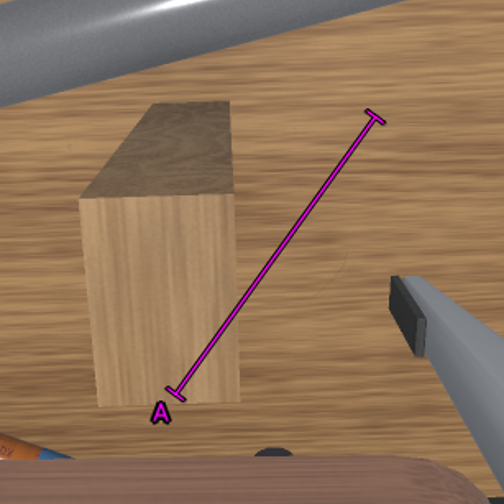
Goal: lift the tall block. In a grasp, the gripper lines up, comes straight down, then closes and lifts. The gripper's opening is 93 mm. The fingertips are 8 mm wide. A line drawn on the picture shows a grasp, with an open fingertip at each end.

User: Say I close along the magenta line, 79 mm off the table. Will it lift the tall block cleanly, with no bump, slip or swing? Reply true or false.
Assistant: false
